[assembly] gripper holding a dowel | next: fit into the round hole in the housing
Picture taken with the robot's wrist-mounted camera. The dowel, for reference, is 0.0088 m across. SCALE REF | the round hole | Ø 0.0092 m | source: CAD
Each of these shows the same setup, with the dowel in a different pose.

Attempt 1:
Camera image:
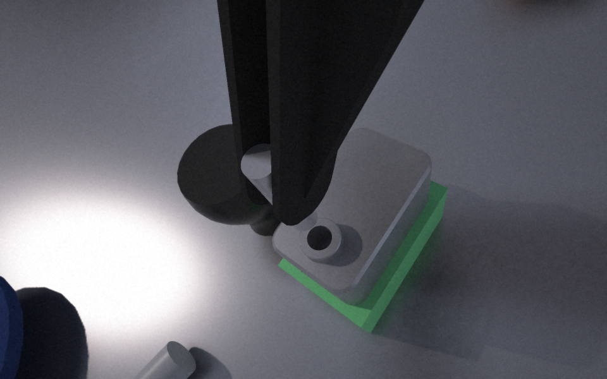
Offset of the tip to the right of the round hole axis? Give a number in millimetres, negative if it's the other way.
0.0

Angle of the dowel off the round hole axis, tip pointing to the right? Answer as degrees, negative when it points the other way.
0
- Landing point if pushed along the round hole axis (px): (319, 237)
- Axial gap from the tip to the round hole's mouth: 20.2 mm

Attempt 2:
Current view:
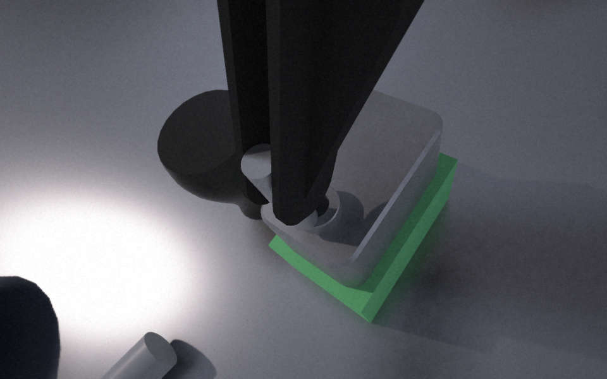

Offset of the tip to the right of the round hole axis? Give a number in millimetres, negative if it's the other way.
-3.4

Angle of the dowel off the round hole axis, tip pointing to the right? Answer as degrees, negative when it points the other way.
1
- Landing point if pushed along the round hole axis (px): (303, 217)
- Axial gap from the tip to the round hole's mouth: 0.2 mm

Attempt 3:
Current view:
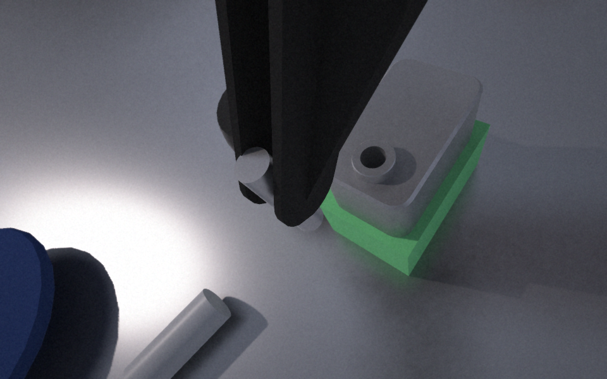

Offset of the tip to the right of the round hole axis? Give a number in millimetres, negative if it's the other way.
-26.3

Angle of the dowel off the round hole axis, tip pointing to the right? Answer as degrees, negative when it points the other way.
6
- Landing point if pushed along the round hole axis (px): (319, 231)
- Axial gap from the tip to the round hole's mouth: 13.1 mm

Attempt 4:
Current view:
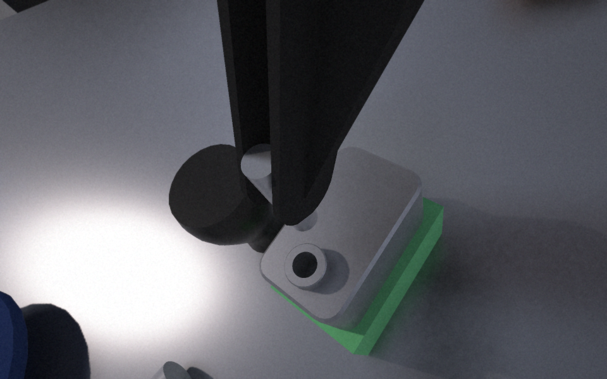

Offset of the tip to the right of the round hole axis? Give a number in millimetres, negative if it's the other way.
6.3

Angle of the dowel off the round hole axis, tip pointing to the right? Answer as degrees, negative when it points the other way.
-3
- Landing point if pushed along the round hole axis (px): (321, 237)
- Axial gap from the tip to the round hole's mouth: 19.5 mm

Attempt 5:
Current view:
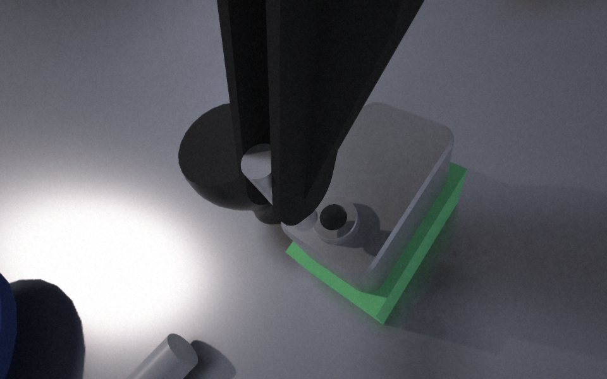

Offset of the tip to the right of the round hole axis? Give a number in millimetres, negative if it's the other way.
-7.3

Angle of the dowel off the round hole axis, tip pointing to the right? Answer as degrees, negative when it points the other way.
0
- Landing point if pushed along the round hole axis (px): (311, 228)
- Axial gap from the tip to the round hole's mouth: 9.6 mm
